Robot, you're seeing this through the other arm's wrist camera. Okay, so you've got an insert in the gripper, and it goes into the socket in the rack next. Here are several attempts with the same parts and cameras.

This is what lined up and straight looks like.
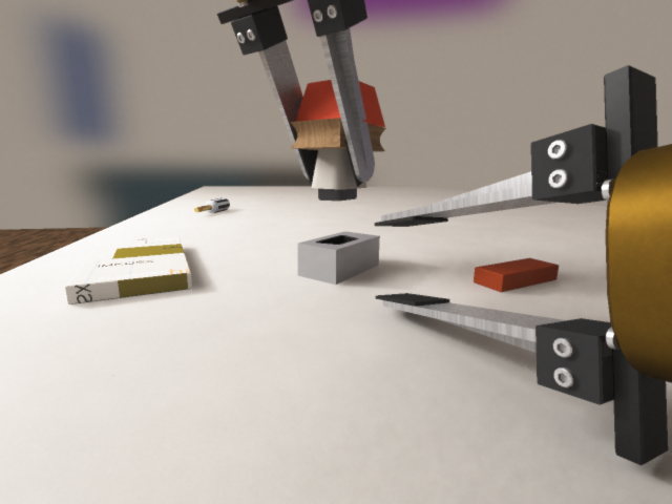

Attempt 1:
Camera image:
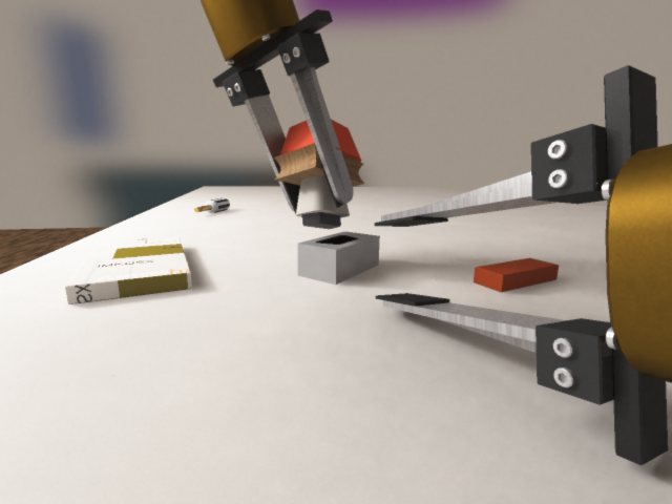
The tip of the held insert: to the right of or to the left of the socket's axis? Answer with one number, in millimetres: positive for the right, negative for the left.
-11
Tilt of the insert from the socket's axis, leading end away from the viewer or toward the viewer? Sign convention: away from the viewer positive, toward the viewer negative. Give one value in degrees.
-18
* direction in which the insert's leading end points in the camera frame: [0.05, 1.00, -0.09]
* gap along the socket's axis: 9 mm

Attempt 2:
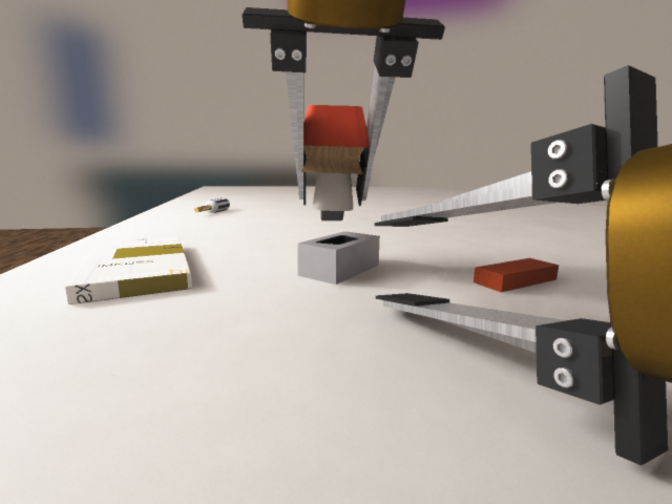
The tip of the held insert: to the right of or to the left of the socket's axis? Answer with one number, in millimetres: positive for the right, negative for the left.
-4
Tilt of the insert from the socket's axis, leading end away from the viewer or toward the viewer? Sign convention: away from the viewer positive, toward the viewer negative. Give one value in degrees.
3
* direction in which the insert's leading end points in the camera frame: [-0.03, 0.96, 0.28]
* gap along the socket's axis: 15 mm

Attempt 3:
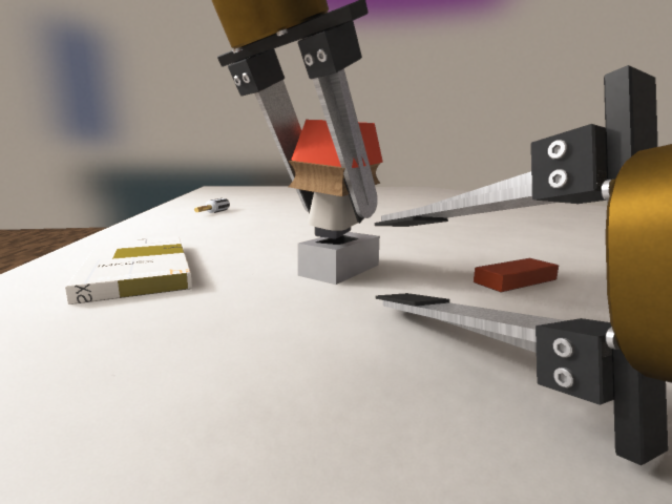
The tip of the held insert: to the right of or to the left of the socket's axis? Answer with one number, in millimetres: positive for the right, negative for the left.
-3
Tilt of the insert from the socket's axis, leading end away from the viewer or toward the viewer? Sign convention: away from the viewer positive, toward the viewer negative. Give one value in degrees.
8
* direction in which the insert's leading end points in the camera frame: [-0.05, 0.93, 0.36]
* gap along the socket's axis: 6 mm

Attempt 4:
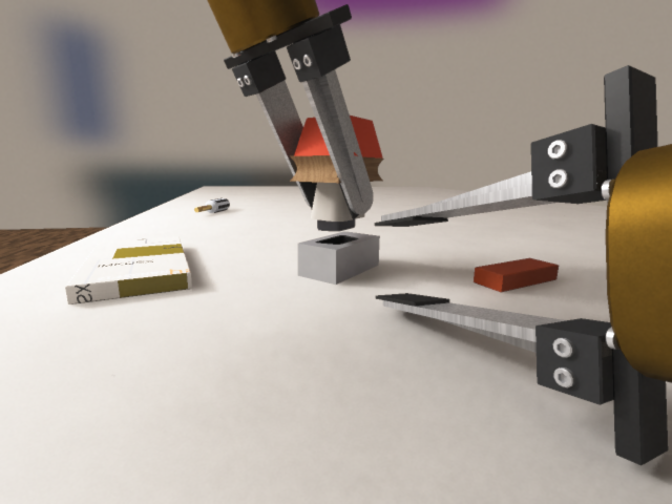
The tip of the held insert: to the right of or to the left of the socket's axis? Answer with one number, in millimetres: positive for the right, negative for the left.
-1
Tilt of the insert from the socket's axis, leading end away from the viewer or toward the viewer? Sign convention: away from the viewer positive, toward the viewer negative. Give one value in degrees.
0
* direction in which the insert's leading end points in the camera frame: [-0.01, 0.97, 0.23]
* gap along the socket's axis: 8 mm

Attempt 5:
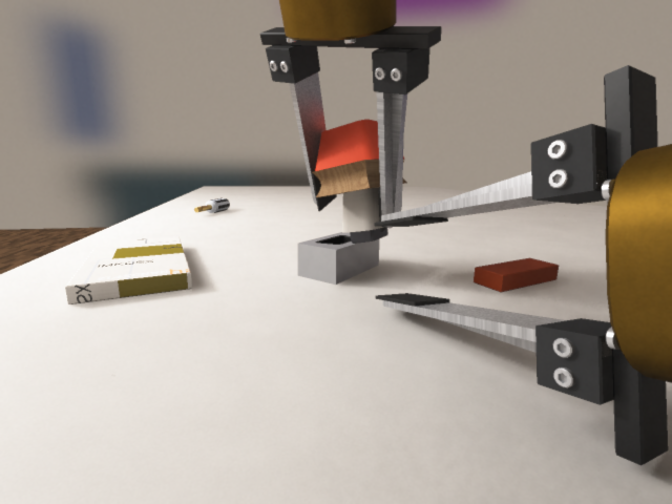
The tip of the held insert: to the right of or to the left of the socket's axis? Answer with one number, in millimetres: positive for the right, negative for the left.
23
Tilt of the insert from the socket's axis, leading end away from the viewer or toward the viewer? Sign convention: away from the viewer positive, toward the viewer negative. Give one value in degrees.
-5
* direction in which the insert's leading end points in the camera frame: [0.16, 0.98, 0.14]
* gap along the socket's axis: 4 mm

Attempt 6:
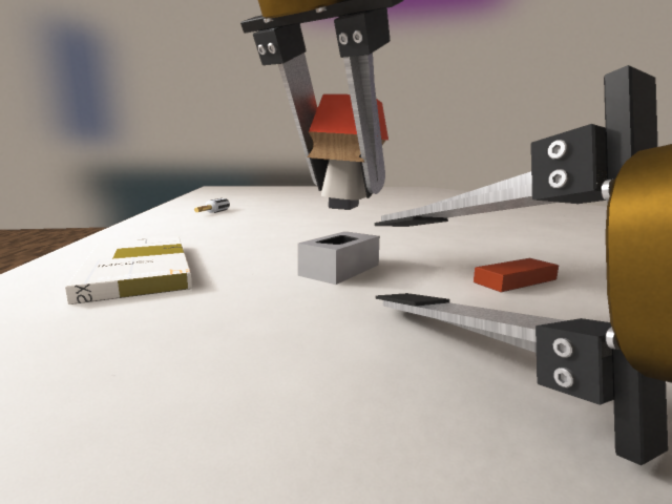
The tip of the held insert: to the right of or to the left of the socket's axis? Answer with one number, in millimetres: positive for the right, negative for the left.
4
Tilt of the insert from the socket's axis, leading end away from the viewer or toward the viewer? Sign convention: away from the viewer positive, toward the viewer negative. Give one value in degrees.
2
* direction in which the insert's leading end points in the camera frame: [-0.07, 0.96, 0.27]
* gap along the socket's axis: 22 mm

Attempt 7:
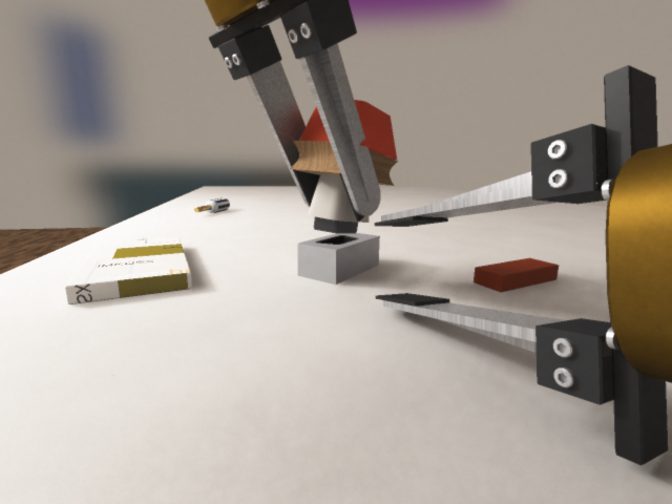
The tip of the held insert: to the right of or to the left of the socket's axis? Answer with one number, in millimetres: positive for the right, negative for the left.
-1
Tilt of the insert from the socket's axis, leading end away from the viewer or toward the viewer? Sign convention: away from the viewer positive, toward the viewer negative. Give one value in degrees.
-5
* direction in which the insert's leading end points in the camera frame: [-0.14, 0.98, 0.14]
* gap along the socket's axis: 11 mm
